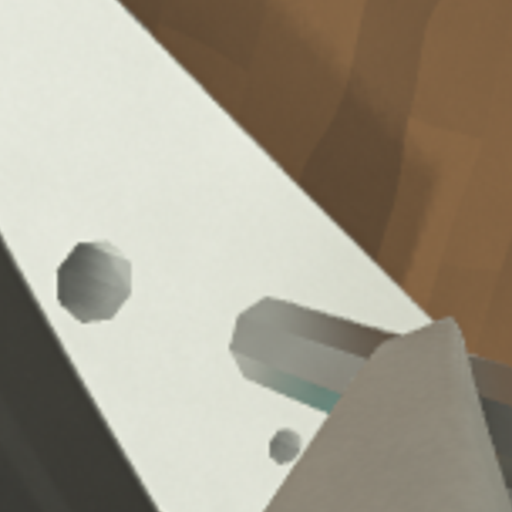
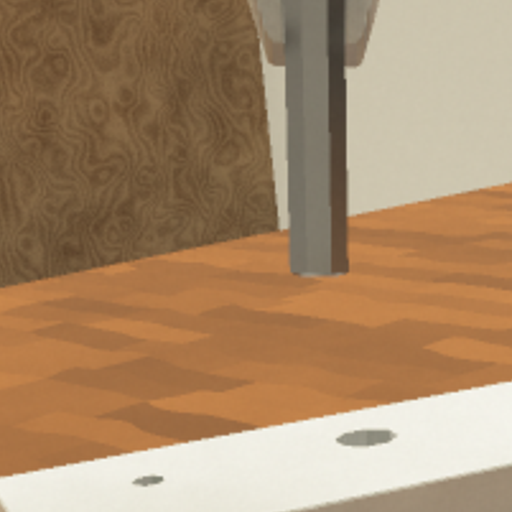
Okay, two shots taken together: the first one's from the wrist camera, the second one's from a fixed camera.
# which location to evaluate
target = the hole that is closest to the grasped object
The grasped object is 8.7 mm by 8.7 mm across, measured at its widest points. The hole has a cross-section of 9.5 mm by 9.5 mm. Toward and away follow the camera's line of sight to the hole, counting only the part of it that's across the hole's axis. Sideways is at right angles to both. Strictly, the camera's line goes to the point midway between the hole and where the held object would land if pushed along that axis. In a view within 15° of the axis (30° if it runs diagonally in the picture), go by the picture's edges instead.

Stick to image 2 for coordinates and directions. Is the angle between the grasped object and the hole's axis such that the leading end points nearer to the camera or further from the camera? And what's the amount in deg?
nearer, 4 deg

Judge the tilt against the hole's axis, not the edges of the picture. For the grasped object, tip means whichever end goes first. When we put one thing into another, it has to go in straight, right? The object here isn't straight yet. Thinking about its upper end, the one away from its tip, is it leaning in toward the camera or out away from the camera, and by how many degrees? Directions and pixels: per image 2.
Out away from the camera, 4 degrees.

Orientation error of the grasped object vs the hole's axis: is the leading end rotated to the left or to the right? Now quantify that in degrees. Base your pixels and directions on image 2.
left, 5 deg

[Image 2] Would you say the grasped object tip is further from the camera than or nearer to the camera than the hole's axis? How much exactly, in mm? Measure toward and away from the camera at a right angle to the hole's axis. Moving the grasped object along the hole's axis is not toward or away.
nearer, 5 mm

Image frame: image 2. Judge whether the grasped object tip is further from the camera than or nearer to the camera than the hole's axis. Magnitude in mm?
nearer, 5 mm
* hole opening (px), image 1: (94, 281)
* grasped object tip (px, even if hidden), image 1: (268, 339)
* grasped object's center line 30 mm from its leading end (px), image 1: (427, 396)
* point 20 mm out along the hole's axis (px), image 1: (176, 312)
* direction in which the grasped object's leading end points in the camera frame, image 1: [-0.47, 0.08, 0.88]
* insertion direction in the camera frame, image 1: [-0.56, 0.04, 0.83]
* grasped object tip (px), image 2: (319, 274)
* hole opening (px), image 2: (366, 437)
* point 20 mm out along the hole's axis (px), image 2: (355, 314)
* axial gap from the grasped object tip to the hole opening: 28 mm
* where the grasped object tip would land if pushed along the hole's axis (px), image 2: (336, 448)
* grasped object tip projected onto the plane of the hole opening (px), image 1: (144, 295)

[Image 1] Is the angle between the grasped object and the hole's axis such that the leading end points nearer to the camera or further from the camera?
further

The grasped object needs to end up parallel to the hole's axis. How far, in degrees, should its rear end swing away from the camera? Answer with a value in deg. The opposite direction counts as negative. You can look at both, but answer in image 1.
6
